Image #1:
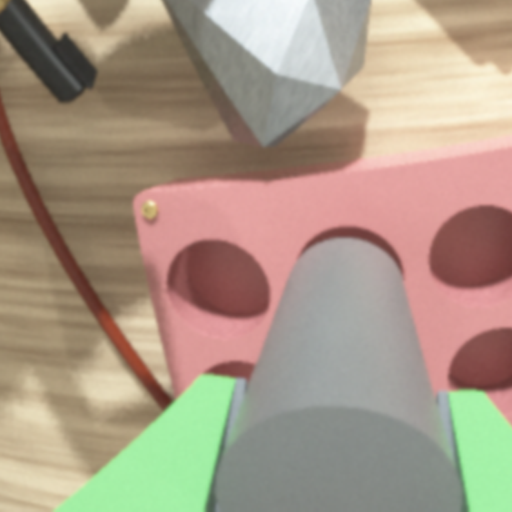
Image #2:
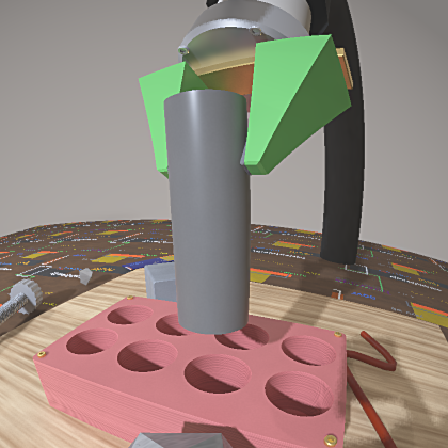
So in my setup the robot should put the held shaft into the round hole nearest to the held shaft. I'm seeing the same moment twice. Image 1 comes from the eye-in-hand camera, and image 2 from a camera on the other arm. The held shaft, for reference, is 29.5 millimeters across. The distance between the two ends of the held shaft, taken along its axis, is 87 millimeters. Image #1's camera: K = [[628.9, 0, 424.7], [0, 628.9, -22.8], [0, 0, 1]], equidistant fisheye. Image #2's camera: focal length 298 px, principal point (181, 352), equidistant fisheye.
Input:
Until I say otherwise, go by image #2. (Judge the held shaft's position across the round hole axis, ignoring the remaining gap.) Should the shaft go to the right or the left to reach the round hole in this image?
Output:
The right
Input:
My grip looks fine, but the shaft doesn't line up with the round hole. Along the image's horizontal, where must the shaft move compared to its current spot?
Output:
To the right of it.
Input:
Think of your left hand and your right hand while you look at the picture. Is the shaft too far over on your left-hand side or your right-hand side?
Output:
It's too far over on the left-hand side.
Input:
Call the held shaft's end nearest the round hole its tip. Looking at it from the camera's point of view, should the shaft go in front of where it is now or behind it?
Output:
behind
